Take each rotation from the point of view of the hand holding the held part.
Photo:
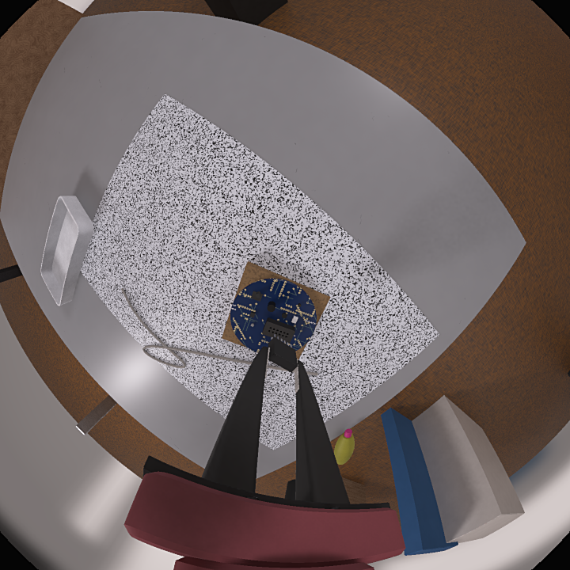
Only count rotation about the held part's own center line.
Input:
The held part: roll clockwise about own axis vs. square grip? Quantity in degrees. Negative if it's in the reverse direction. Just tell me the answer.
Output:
11
